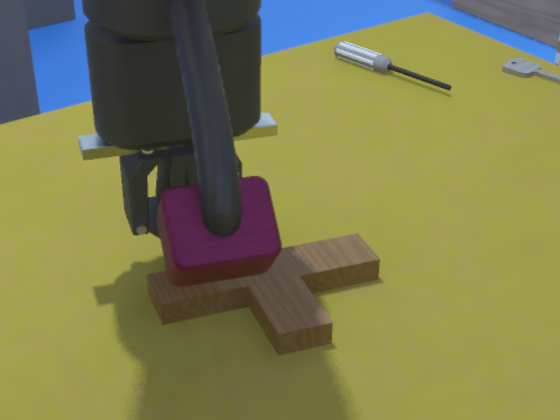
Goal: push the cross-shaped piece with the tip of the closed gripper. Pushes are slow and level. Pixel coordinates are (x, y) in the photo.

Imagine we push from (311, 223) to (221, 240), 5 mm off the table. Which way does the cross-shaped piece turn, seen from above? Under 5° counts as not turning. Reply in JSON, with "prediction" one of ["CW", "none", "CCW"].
{"prediction": "CCW"}
